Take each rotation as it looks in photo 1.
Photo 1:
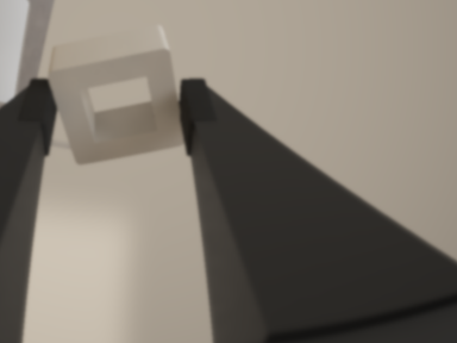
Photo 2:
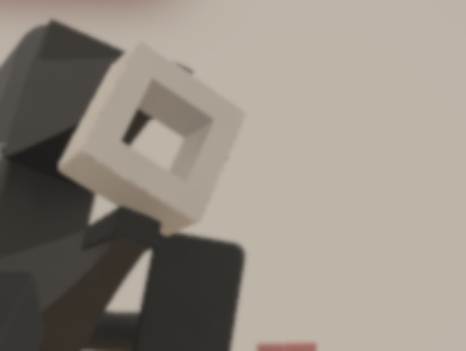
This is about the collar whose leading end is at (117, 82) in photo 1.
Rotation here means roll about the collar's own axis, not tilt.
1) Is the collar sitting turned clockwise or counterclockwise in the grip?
Counterclockwise

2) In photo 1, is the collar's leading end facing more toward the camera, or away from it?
Away

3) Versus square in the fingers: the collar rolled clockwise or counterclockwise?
Counterclockwise
